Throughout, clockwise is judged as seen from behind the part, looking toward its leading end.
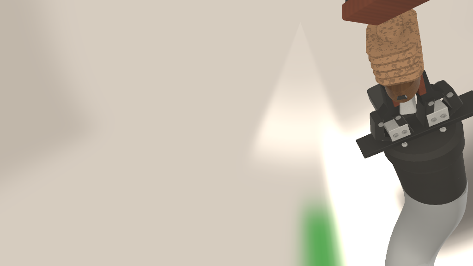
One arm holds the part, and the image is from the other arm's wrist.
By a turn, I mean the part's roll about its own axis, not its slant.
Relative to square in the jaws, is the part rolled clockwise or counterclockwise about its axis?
counterclockwise
